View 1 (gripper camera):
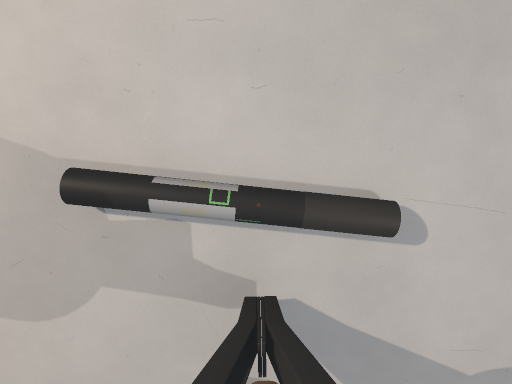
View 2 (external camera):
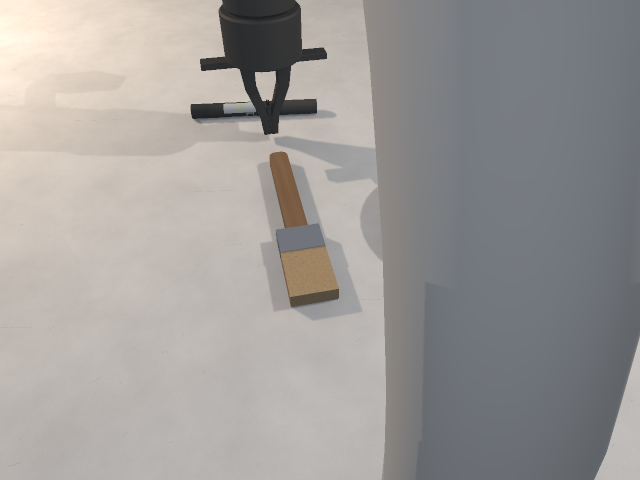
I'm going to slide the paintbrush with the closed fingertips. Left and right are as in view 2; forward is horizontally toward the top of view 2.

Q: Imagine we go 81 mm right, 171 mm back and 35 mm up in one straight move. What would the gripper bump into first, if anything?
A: Nothing
